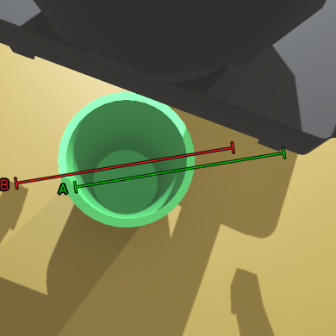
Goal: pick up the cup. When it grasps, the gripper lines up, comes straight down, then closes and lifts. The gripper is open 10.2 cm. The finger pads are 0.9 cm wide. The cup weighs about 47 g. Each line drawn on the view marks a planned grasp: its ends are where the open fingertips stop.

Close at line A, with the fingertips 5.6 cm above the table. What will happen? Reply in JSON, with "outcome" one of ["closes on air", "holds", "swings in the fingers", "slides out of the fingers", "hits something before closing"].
{"outcome": "hits something before closing"}
